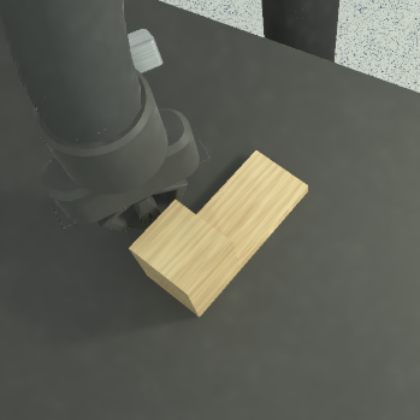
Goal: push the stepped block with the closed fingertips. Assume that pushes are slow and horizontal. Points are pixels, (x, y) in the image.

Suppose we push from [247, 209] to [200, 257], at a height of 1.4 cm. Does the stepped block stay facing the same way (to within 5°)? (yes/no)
yes
